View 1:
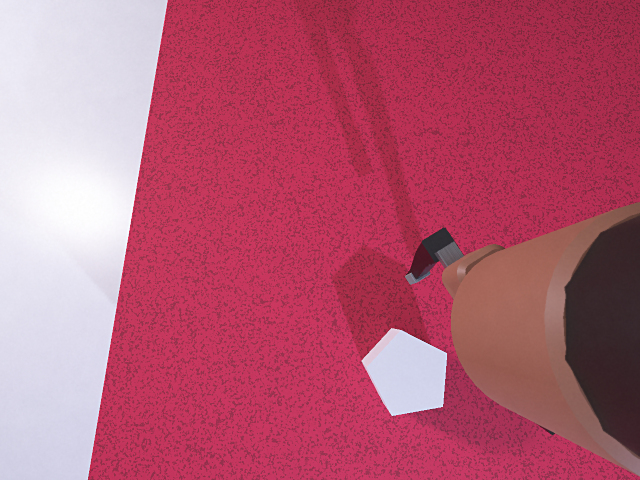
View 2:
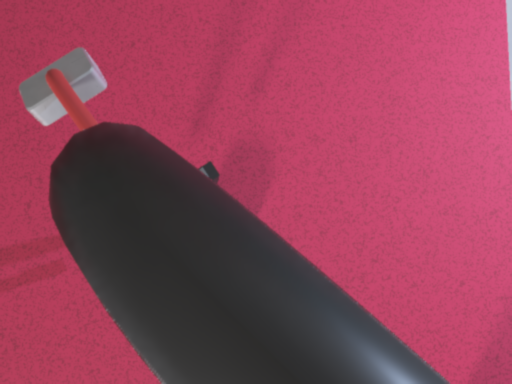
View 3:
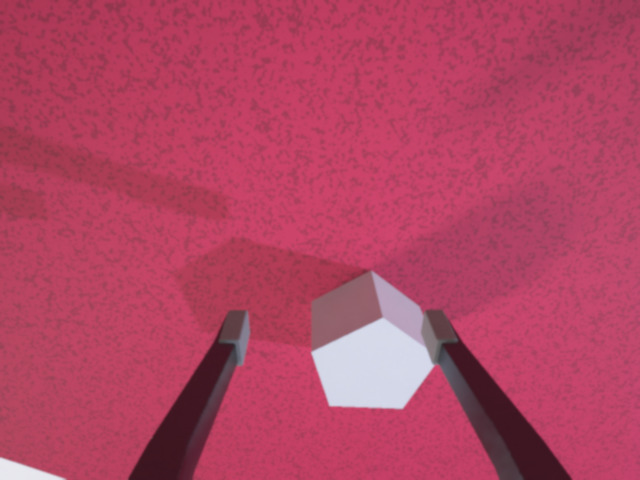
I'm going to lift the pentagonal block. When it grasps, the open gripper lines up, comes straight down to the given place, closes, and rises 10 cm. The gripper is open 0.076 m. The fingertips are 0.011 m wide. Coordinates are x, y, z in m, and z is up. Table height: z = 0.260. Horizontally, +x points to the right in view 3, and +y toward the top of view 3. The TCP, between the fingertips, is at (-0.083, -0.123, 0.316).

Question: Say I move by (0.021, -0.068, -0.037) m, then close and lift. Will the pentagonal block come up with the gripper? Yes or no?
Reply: Yes

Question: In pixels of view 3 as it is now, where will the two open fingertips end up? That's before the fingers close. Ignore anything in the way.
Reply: (302, 370) and (427, 369)

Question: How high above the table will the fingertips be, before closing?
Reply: 0.020 m

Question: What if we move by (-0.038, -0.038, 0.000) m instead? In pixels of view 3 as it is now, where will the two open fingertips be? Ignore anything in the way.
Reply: (176, 385) and (333, 384)

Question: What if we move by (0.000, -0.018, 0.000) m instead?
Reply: (252, 353) and (417, 352)
